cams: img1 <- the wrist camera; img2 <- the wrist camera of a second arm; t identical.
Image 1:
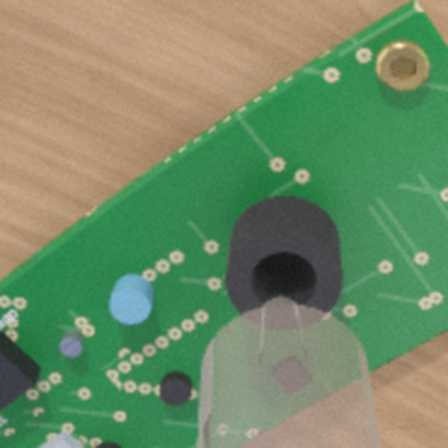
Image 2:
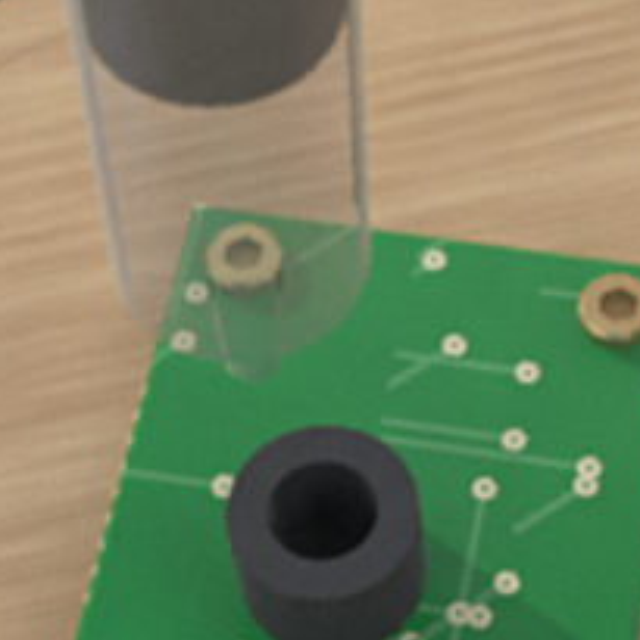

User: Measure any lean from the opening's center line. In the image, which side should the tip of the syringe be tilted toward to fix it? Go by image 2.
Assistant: Right
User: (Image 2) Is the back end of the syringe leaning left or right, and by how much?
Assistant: Right, 3°
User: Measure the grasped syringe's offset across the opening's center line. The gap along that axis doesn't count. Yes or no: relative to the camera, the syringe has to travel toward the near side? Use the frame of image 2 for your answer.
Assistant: Yes
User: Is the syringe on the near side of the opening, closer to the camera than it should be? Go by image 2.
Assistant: No
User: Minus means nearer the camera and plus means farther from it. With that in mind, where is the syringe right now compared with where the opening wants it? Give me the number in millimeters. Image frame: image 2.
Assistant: +3.9 mm
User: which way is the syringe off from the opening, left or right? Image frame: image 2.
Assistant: left
